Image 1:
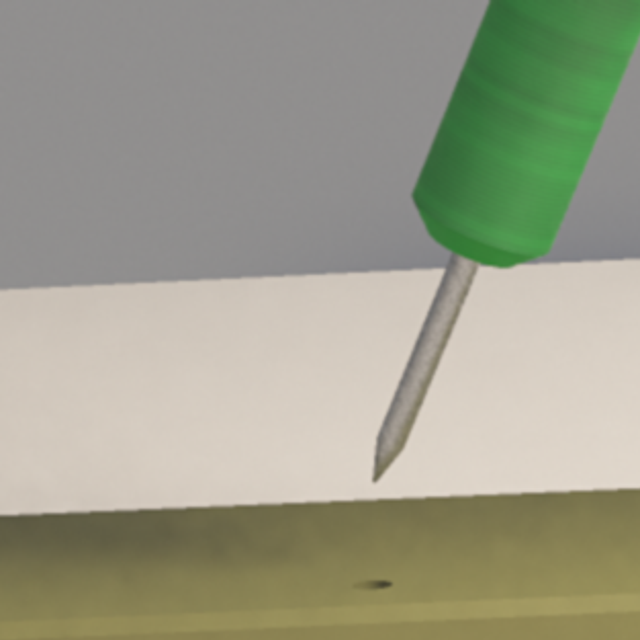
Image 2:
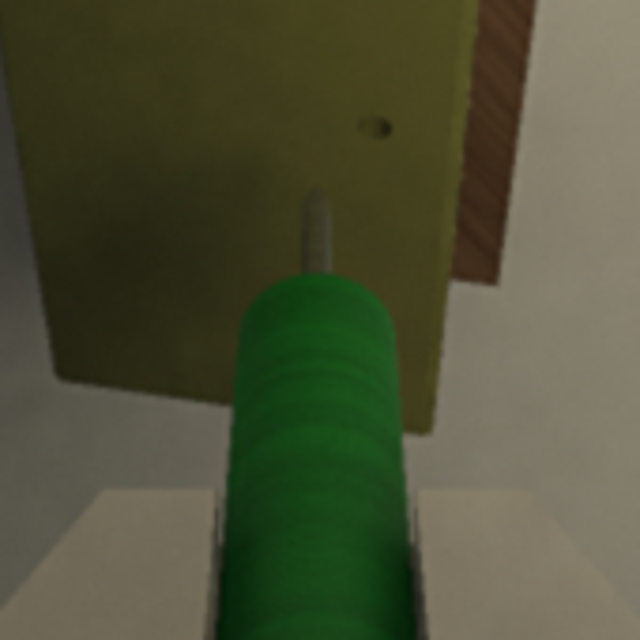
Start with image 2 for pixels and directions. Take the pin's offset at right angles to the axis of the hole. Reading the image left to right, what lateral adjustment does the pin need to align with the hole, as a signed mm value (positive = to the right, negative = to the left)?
+3.8 mm
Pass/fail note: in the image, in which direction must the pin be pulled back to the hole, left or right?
Right
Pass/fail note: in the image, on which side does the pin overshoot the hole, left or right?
Left
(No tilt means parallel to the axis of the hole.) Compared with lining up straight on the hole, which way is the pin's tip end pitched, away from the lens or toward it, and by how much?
Away from the lens, 25.0°
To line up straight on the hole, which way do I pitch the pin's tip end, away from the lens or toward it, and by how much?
Toward the lens, 25.0°
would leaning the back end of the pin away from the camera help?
yes
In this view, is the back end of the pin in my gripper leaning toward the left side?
No
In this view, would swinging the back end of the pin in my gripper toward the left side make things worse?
No
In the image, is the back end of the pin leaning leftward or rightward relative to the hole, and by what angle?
Rightward, 5.8°
